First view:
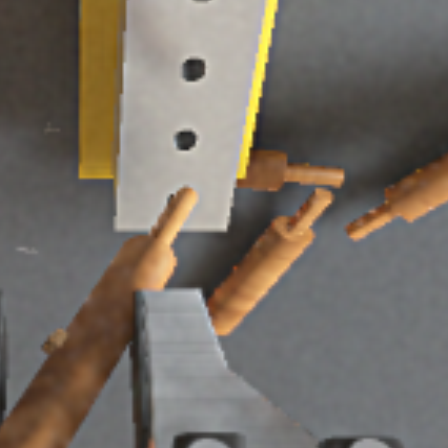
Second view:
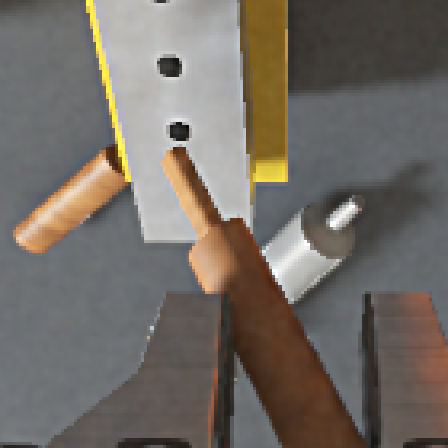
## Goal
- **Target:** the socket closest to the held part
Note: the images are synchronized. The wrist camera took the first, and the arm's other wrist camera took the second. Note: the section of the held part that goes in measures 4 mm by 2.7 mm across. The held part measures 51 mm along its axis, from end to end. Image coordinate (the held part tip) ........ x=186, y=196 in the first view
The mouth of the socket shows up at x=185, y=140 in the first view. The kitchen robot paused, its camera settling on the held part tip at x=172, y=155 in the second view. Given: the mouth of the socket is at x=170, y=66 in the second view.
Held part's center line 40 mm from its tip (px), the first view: x=33, y=438
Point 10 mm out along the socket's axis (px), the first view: x=191, y=195
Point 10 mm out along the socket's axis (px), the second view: x=162, y=128
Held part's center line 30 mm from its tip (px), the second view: x=286, y=374
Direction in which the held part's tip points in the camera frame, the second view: [-0.48, -0.71, 0.52]
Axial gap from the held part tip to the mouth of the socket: 12 mm
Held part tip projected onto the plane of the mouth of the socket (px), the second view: x=181, y=79
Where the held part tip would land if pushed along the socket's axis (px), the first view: x=178, y=127
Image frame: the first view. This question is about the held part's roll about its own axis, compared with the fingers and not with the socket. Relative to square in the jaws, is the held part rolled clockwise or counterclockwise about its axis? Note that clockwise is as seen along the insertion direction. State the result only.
Clockwise
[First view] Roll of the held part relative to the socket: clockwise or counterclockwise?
Clockwise
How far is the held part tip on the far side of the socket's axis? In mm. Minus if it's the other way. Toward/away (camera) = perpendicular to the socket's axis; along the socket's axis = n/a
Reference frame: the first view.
-3
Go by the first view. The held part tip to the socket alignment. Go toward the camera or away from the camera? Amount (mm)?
Away, 3 mm
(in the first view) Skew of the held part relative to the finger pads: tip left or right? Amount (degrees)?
Right, 29 degrees
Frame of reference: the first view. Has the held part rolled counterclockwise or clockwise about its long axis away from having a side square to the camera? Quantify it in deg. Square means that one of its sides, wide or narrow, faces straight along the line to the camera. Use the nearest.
Can't tell exactly from this view: somewhere between 29 degrees clockwise and 11 degrees counterclockwise. I'd look again from closer, or from another side.
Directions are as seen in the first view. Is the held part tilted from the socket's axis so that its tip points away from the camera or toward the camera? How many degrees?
Away, 13 degrees
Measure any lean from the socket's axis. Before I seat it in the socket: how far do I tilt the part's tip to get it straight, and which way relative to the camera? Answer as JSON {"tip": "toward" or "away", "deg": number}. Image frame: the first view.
{"tip": "toward", "deg": 13}
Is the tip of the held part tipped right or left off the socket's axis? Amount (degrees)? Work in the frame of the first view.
Right, 27 degrees
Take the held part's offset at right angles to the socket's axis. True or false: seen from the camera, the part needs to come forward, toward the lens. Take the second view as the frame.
True
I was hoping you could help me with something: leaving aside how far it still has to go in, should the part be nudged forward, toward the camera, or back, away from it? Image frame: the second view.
forward
